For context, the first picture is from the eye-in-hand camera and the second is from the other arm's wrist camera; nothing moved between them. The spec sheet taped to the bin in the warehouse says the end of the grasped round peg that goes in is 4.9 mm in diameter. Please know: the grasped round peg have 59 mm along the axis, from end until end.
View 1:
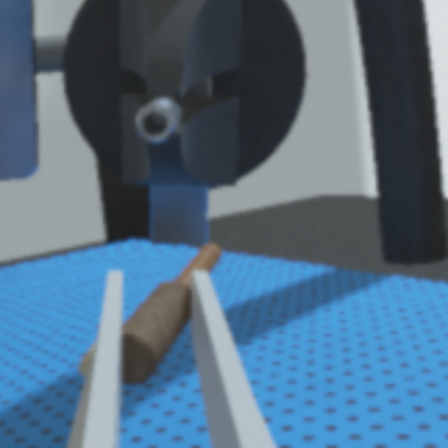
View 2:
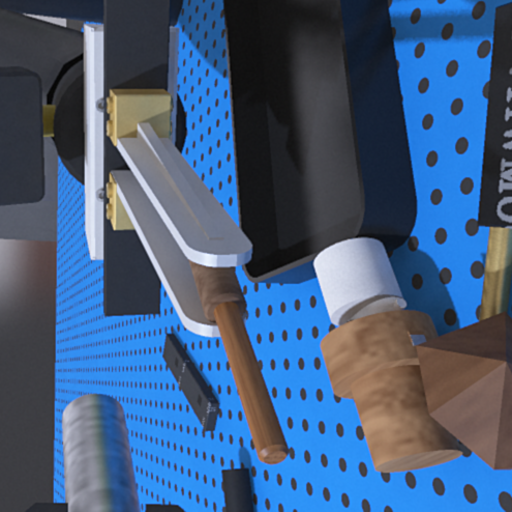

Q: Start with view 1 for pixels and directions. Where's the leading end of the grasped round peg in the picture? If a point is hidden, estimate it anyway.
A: [211, 253]
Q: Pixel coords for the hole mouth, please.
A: [154, 123]
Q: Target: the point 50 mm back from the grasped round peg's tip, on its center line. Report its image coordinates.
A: [144, 339]
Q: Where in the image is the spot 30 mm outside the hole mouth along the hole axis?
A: [136, 142]
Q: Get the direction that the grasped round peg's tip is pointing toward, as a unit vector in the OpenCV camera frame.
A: [0.31, -0.23, 0.92]
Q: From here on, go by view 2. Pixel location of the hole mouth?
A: [93, 415]
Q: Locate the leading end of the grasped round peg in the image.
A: [275, 457]
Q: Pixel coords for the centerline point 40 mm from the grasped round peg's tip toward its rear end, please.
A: [216, 282]
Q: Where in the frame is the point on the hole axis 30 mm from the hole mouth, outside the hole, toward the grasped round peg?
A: [80, 294]
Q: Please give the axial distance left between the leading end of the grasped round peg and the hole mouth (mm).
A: 2.5 mm
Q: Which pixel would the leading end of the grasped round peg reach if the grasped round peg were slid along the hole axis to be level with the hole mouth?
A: [280, 470]
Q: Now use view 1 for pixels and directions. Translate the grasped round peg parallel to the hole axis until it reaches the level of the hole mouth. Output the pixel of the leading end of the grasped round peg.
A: [212, 250]
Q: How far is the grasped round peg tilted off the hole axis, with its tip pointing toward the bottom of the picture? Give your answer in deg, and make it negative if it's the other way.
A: 0
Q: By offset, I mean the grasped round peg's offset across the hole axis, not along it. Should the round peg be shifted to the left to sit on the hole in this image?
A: Yes
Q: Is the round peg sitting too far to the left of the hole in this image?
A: No
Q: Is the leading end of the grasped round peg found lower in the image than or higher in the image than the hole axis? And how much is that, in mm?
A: Lower, 28.0 mm
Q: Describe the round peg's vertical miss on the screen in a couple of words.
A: Too far down
